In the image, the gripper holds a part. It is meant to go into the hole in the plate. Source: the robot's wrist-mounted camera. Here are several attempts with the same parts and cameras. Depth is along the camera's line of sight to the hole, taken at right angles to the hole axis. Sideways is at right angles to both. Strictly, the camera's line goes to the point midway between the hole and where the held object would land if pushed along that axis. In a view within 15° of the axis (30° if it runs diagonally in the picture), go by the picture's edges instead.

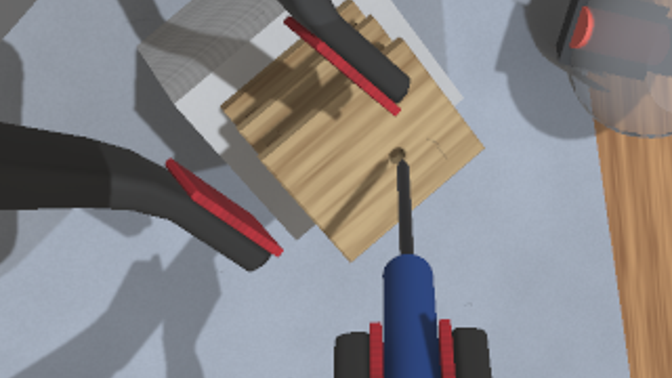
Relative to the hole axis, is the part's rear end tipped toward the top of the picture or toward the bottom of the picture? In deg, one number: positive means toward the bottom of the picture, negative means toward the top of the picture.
+17
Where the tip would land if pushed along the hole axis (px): (389, 146)
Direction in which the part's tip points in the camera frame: [0.01, -0.39, 0.92]

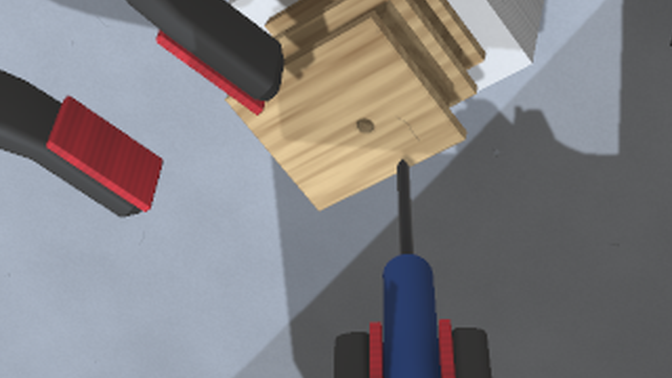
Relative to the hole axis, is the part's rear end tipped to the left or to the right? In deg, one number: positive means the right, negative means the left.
+8
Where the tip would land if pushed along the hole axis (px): (403, 155)
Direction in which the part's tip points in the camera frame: [0.01, -0.39, 0.92]
